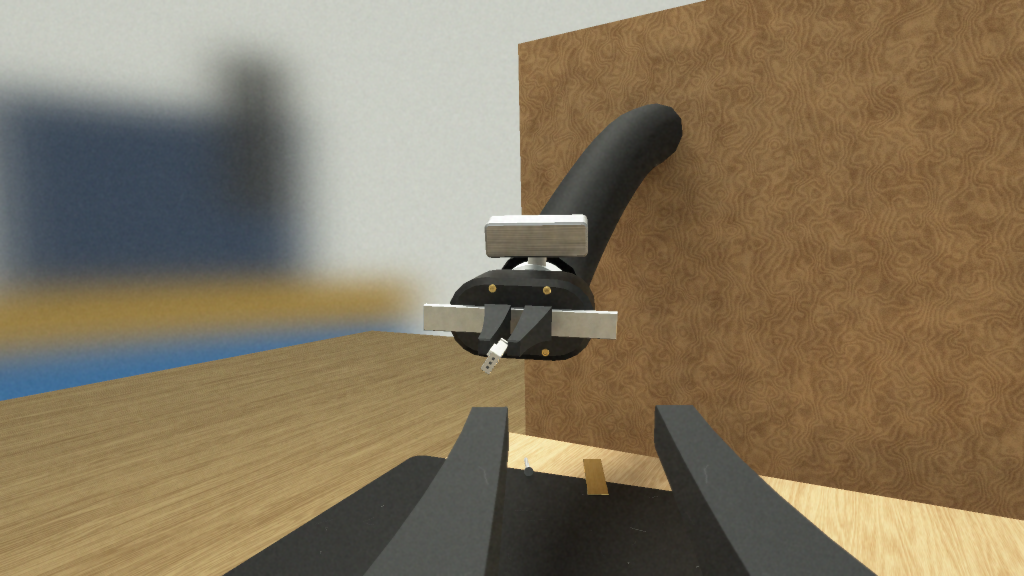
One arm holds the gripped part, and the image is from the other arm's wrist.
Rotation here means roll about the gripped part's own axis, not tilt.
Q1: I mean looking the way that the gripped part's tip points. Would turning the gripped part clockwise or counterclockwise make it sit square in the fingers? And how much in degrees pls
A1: Clockwise, 32 deg

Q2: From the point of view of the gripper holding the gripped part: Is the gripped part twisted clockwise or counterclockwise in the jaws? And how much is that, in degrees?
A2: Counterclockwise, 32 deg

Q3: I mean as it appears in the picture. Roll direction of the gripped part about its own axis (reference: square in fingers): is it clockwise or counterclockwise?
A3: Clockwise
